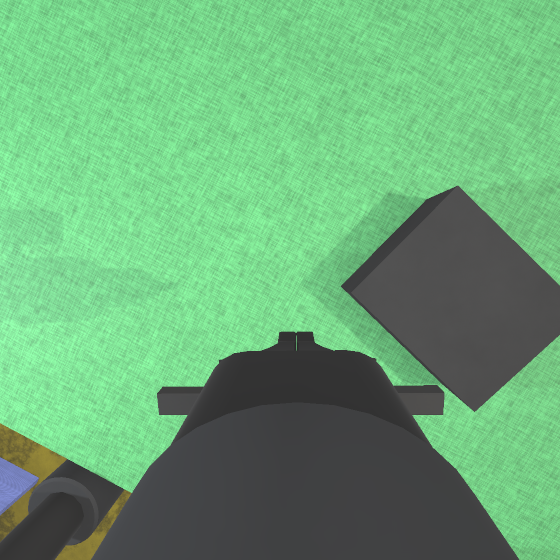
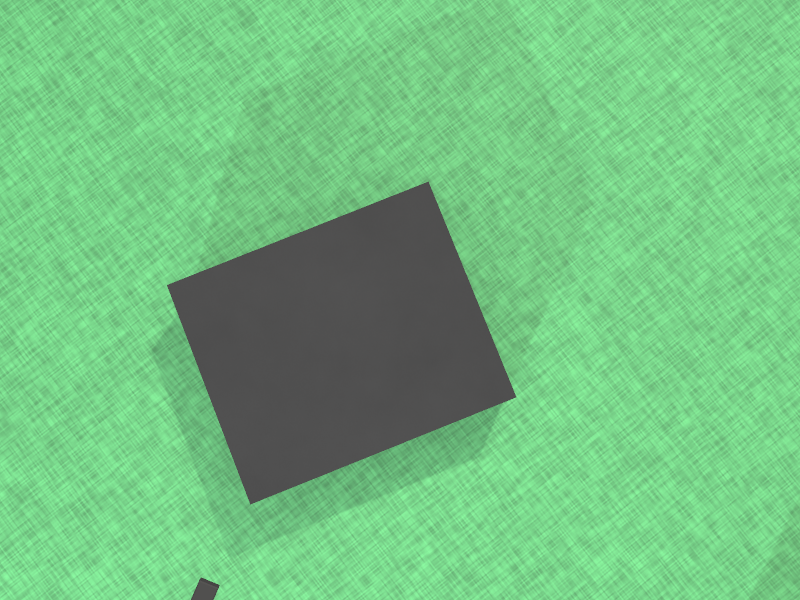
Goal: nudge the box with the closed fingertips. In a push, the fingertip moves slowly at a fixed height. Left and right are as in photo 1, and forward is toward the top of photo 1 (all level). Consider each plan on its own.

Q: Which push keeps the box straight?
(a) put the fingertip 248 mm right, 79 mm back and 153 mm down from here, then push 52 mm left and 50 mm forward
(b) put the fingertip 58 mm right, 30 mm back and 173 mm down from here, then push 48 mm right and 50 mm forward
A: (a)

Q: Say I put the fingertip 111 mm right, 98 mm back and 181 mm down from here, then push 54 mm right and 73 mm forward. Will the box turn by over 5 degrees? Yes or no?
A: Yes

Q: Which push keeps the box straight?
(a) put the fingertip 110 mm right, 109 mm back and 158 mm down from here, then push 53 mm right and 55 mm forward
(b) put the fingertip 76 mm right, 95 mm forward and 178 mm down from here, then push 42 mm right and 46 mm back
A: (b)

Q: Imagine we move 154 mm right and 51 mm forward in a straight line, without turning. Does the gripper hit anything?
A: No.

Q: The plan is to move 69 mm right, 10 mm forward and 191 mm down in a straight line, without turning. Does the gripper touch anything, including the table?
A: Yes.

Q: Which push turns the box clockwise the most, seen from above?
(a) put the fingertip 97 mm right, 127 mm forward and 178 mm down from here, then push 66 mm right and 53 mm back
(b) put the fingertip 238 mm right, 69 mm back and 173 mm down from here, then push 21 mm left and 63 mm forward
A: (a)
